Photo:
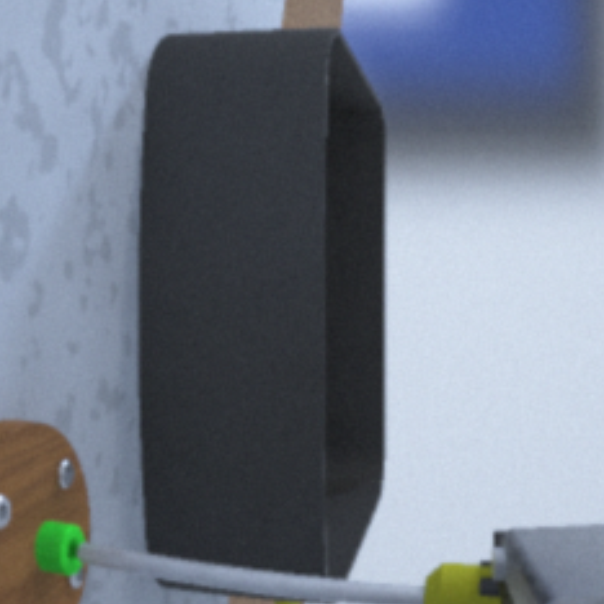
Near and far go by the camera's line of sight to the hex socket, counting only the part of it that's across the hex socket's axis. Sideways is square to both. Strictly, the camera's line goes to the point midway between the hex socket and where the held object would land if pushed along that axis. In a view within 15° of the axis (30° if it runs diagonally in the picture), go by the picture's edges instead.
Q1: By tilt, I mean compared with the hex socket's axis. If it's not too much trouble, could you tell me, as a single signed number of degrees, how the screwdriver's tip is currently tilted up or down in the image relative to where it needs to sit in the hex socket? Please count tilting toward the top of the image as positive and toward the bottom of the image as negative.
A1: +2°
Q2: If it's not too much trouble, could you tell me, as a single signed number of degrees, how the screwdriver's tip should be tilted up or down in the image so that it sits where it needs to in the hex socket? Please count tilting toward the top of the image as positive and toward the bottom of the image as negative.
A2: -2°
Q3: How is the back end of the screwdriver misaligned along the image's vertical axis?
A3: Tilted down
